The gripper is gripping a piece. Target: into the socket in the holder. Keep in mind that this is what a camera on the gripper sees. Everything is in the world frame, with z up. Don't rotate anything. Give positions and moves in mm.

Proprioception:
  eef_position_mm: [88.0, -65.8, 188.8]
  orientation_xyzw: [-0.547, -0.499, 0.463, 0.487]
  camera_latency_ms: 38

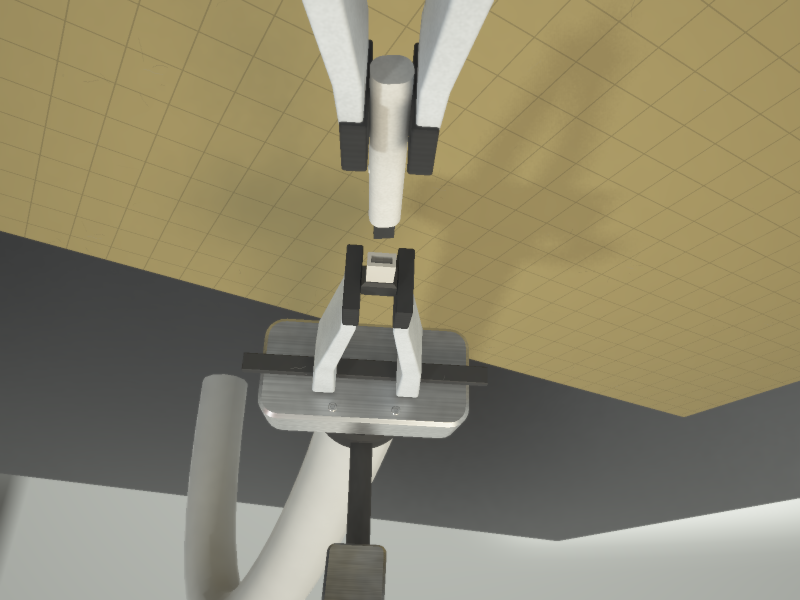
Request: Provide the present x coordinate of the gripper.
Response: 88.0 mm
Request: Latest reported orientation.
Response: [-0.547, -0.499, 0.463, 0.487]
